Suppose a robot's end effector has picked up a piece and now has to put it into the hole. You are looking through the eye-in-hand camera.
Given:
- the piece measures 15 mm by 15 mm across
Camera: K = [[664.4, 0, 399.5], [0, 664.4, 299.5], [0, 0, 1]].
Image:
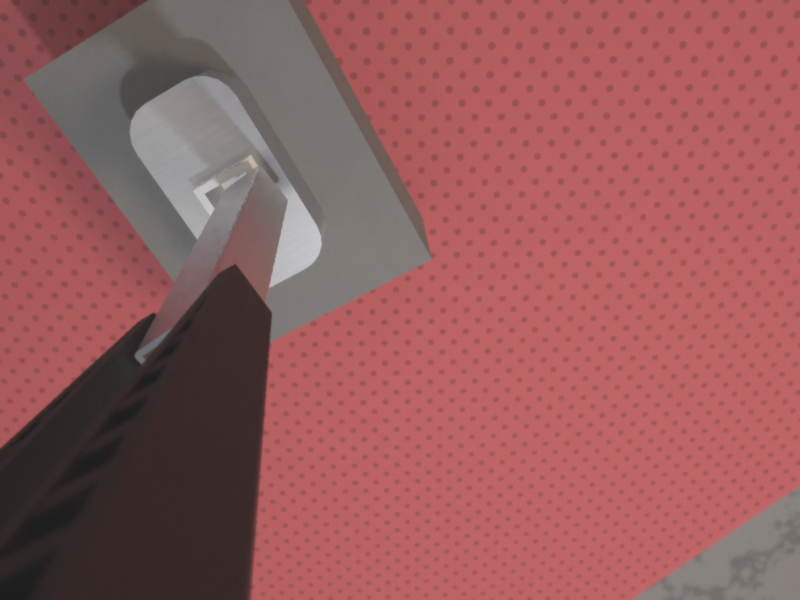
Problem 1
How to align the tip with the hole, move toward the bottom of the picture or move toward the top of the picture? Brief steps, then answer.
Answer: Tip at x=256, y=196, hole at x=238, y=202
Gap along the axis ≈ 5.5 mm
Pushed straight in, it lands at x=259, y=192
Its miss has a component of 10.7 px toward the top of the picture
Scale that way ≈ 2.97 px/mm
Offset = 10.7 / 2.97 = 3.6 mm
=> Down
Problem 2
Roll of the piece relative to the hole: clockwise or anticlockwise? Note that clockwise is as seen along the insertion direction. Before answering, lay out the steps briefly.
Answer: Across its tip, its midline runs from x=241, y=177 to x=271, y=214
Matched to the hole, that would run from x=243, y=176 to x=269, y=216
So it's rolled about 6° anticlockwise
=> Anticlockwise
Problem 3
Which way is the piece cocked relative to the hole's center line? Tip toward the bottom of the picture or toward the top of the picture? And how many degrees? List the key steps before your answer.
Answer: Tip at x=256, y=196
50 mm back along its center line: x=235, y=252
If it were straight, that would be at x=224, y=249
The difference has a component of 3.4 px toward the bottom of the picture
At about 3.75 px/mm, that's 3.4 / 3.75 = 0.9 mm
Its back end leans asin(0.9 / 50) = 1° that way, so its tip points toward the top of the picture
=> Up, 1°
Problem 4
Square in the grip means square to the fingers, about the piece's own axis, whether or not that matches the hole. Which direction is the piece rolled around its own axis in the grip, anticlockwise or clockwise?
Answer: Anticlockwise
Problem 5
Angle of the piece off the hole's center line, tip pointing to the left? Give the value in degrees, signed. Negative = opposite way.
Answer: 3
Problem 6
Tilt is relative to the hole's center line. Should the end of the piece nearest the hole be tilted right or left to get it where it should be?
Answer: right
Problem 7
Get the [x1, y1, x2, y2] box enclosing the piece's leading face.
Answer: [222, 164, 289, 227]
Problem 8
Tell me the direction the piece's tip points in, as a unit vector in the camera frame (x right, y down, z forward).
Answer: [-0.09, -0.42, 0.90]
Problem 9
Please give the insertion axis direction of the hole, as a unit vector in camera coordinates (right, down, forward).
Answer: [-0.04, -0.41, 0.91]
